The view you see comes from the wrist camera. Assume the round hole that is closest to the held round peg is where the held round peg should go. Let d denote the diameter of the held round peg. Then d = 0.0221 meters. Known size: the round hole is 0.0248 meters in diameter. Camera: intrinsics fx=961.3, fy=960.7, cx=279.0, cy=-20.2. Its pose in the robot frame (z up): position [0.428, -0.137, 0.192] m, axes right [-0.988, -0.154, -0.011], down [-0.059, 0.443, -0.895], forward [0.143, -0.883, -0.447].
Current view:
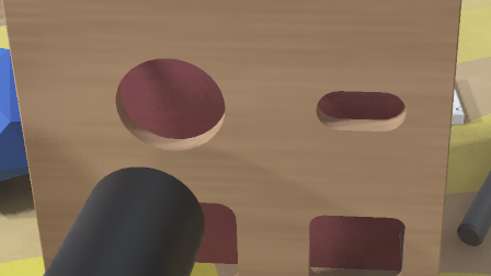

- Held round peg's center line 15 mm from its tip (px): [122, 270]
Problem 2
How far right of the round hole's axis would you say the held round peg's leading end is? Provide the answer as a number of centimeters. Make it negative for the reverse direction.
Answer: 0.2
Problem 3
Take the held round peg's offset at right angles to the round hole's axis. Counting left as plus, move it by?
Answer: 2 mm
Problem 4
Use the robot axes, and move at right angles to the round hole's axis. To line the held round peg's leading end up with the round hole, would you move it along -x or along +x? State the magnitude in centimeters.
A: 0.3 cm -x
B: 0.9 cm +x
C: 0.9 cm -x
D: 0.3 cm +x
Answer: D
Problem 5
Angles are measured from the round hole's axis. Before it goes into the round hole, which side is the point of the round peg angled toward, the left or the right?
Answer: It's angled toward the right.
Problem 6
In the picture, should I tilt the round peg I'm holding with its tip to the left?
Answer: Yes
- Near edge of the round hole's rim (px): [183, 61]
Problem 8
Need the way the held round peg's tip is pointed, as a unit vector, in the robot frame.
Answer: [0.03, -0.99, -0.12]
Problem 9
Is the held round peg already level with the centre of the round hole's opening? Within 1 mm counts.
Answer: No
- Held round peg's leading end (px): [145, 219]
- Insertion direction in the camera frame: [0.07, -0.45, 0.89]
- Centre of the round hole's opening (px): [170, 105]
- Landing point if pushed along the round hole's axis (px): [183, 89]
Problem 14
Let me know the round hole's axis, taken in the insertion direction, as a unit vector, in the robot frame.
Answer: [0.08, -1.00, 0.00]
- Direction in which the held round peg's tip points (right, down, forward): [0.13, -0.33, 0.93]
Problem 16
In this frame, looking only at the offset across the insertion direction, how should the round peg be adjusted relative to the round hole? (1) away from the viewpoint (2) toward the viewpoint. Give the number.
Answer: 1
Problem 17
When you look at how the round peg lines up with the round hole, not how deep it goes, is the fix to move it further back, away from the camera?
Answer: Yes
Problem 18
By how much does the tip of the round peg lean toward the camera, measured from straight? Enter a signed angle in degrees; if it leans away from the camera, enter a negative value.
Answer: -6°
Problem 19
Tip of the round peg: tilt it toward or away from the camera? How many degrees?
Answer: Toward, 6°
